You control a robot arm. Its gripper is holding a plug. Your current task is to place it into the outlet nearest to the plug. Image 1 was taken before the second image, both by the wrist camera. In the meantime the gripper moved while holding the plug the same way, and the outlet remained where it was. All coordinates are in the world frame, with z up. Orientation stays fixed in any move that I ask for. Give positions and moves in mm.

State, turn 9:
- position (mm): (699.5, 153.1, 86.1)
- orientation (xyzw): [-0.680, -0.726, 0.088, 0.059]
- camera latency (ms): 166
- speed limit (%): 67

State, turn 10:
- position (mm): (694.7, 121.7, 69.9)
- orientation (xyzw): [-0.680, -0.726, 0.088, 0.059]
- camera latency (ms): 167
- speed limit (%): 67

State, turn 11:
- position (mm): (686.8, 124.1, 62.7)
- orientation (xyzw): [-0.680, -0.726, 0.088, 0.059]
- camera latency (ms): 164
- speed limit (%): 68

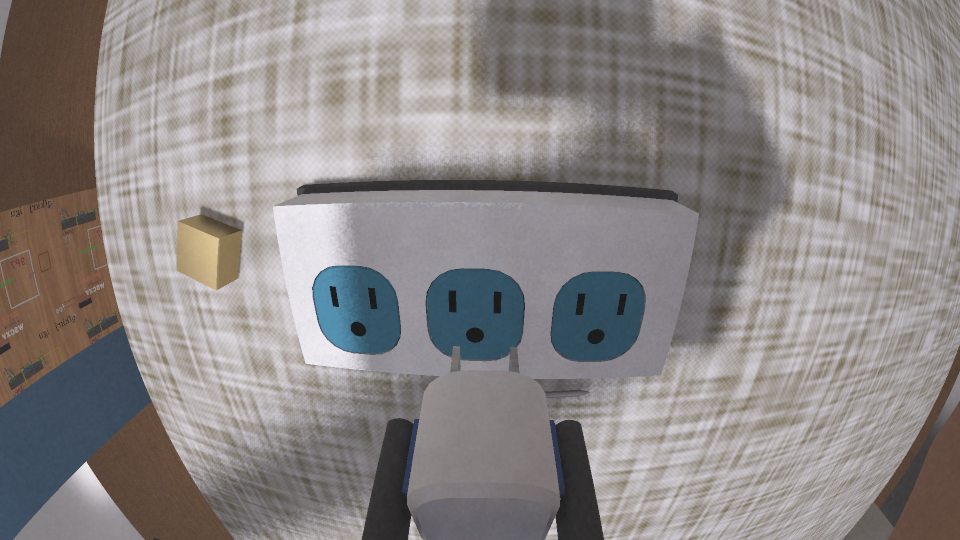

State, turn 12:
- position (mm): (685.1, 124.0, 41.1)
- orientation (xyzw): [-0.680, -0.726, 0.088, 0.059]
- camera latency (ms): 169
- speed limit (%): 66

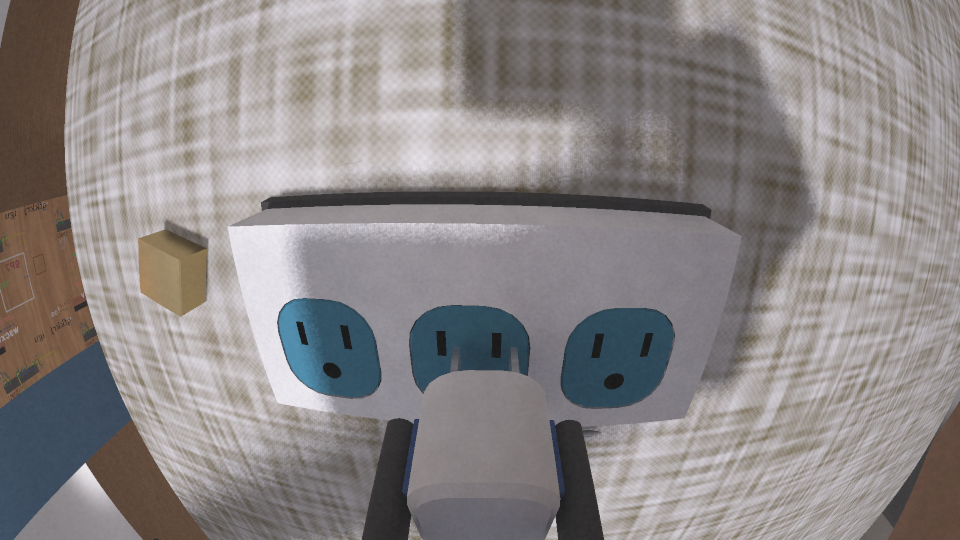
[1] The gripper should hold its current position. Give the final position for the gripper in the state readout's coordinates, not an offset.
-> (685.1, 124.0, 41.1)

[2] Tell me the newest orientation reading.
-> [-0.680, -0.726, 0.088, 0.059]
